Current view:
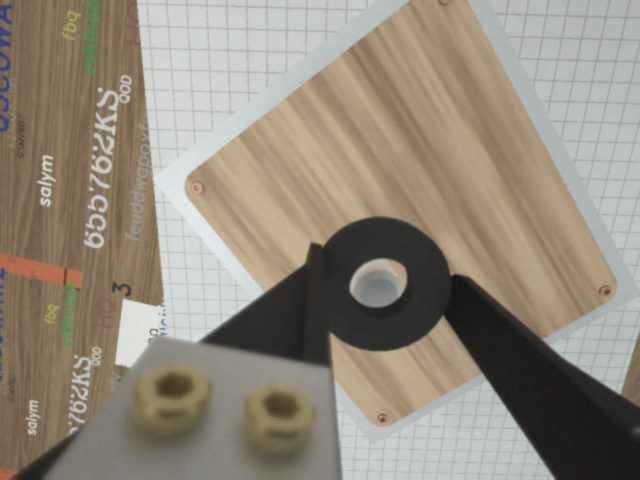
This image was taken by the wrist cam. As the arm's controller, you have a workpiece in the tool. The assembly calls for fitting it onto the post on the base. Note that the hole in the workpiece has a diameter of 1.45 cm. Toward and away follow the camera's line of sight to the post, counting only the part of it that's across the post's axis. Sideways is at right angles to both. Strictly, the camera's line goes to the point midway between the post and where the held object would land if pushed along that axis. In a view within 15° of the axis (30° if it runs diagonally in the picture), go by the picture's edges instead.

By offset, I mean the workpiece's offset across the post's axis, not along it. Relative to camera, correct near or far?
Far
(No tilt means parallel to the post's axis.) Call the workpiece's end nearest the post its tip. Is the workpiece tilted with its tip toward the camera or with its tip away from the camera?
It's tilted 2° with its tip away from the camera.
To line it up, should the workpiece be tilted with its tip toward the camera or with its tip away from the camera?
Tilt it 2° with its tip toward the camera.
